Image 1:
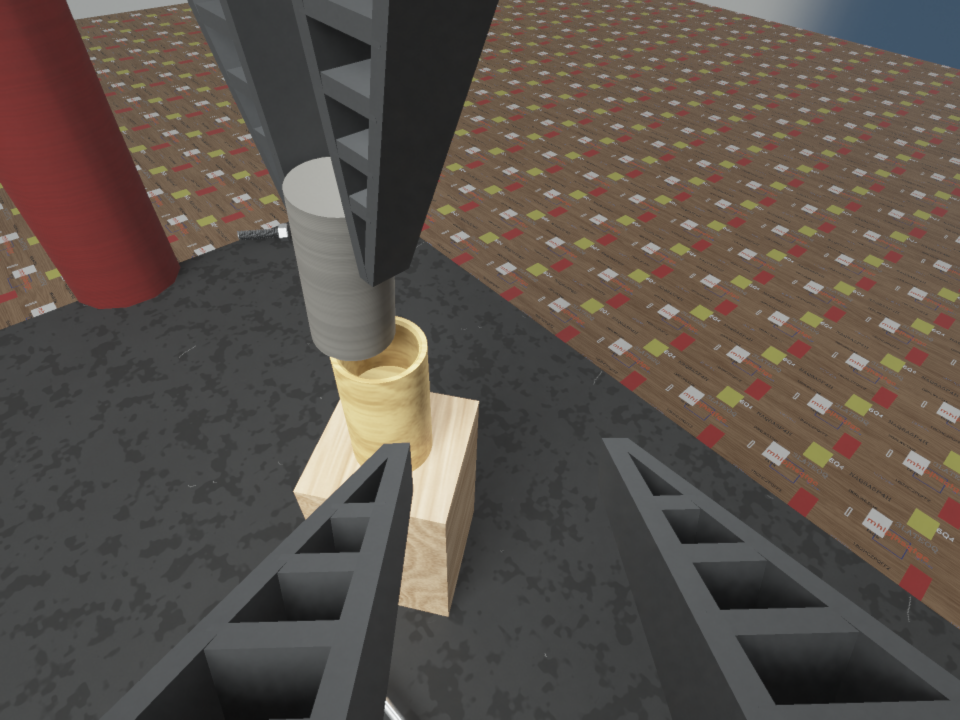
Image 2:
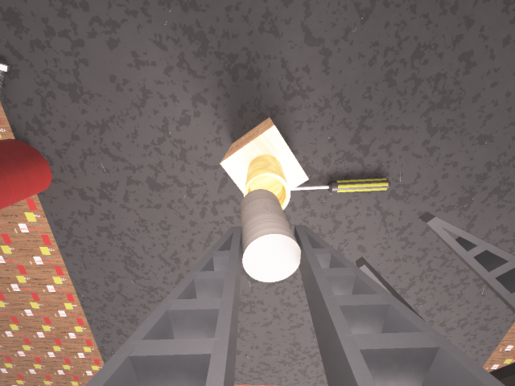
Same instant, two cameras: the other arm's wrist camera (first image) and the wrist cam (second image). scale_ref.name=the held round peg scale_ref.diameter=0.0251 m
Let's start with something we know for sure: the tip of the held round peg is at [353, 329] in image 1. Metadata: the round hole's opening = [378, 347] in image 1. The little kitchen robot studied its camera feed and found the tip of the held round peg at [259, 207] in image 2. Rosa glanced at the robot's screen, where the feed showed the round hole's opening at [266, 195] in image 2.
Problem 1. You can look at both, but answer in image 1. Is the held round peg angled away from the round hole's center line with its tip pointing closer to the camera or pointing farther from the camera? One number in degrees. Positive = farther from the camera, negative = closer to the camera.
5

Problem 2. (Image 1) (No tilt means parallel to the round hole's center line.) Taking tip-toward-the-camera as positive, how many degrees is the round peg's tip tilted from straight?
-5 degrees
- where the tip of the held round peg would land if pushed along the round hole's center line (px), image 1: [357, 346]
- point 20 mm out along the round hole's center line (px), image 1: [371, 298]
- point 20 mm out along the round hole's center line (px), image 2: [268, 209]
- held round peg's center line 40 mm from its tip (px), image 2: [269, 245]
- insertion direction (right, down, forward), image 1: [-0.03, 0.69, 0.73]
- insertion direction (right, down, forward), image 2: [0.01, -0.39, 0.92]
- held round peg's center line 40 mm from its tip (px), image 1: [342, 220]
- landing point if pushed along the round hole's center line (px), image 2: [259, 202]

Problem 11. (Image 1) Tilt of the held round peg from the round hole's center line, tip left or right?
left

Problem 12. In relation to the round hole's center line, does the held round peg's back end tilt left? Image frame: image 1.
no

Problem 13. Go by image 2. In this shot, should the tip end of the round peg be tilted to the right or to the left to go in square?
It should be tilted to the right.

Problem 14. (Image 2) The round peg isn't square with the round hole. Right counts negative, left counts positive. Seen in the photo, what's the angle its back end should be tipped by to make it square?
6°
